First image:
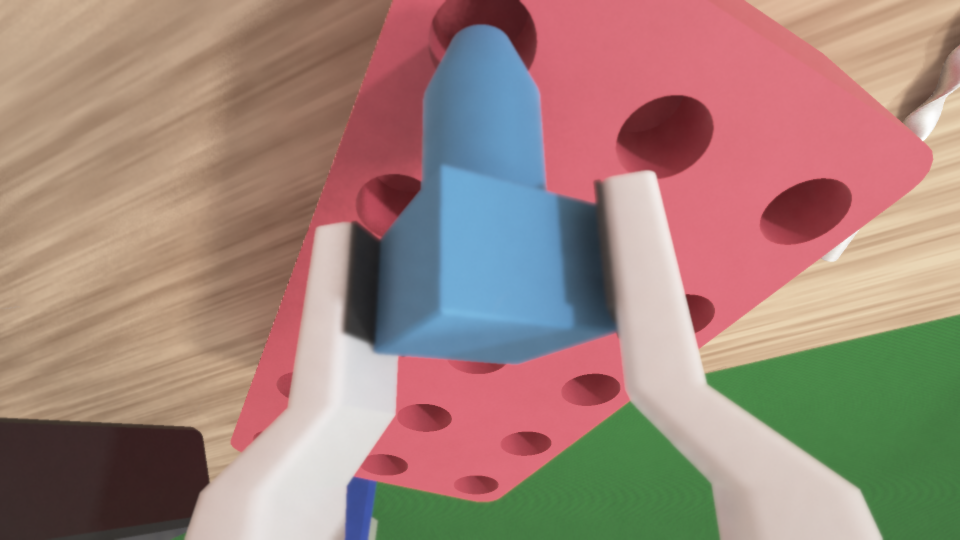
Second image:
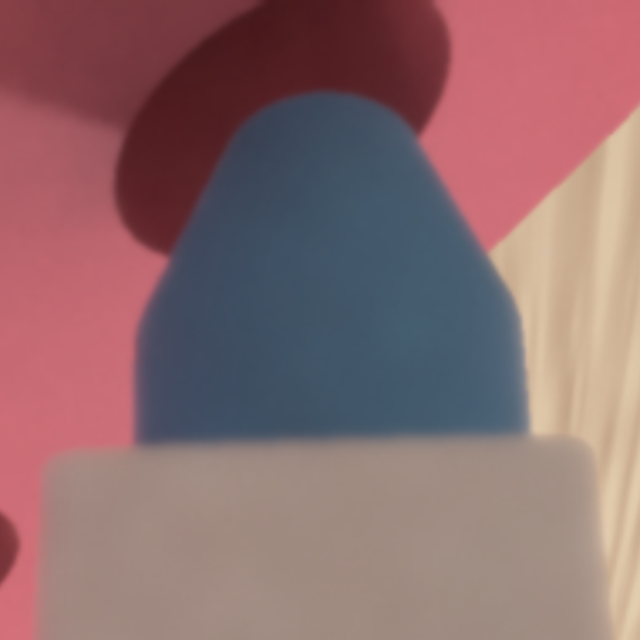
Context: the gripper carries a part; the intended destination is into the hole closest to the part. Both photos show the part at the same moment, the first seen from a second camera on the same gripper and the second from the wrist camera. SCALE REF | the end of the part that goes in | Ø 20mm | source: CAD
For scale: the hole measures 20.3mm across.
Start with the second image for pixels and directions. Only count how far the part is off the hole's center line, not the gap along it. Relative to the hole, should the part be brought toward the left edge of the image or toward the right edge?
It should be brought toward the left edge.
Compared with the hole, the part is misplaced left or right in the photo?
Right
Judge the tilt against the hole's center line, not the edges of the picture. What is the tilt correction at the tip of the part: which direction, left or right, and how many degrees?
Left, 21°
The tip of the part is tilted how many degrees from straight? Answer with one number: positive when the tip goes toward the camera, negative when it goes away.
-15°
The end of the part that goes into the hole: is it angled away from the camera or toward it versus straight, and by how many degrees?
Away from the camera, 15°
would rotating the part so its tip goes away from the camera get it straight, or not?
no
